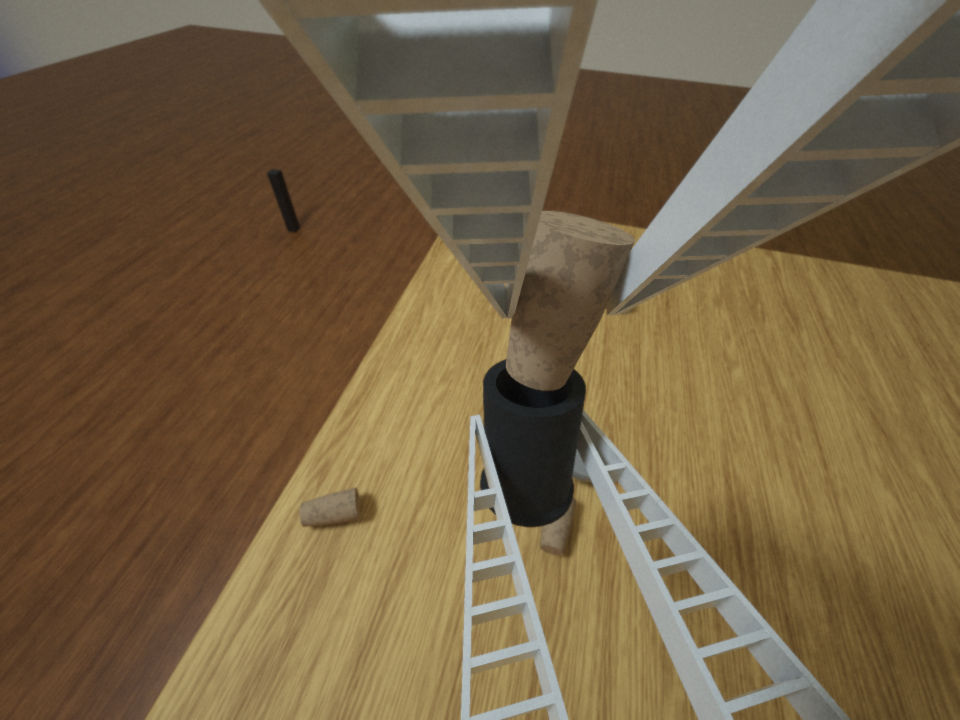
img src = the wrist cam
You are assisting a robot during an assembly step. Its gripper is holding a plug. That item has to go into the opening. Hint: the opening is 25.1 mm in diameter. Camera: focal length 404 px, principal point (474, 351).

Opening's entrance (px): (533, 382)
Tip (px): (536, 371)
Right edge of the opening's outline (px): (572, 386)
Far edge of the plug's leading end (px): (536, 355)
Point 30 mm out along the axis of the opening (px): (540, 299)
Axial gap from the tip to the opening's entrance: 7 mm
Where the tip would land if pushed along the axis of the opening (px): (534, 389)
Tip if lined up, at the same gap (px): (535, 365)
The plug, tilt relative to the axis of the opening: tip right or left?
Left
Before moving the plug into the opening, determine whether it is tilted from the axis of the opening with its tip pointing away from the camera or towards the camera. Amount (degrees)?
2° towards
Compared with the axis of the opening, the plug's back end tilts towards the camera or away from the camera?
Away
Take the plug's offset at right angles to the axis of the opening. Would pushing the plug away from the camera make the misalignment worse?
No
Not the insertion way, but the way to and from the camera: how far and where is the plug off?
3 mm too close to the camera
